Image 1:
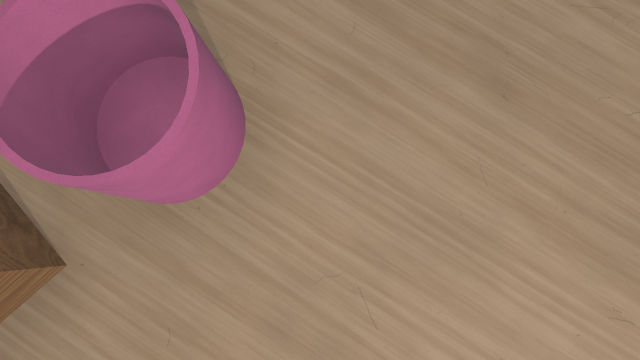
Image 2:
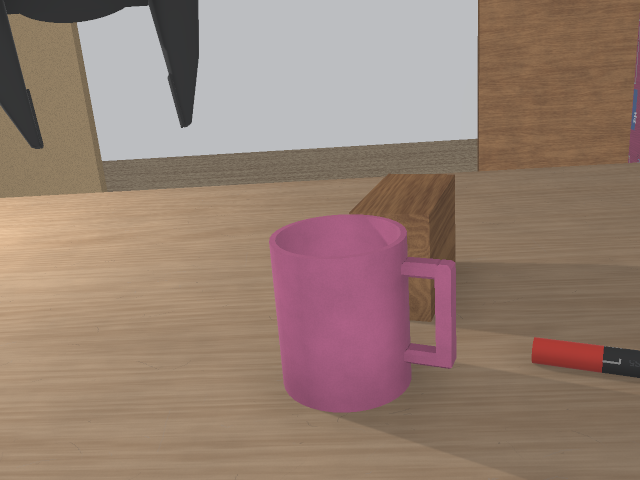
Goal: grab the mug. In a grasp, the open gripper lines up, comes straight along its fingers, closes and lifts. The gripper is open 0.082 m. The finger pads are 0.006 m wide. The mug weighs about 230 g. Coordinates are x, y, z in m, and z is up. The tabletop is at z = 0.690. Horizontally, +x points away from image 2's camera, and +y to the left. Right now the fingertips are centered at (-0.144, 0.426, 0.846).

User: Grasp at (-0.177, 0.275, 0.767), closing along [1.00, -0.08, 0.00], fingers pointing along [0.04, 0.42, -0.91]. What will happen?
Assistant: It's held firmly, and lifts cleanly.
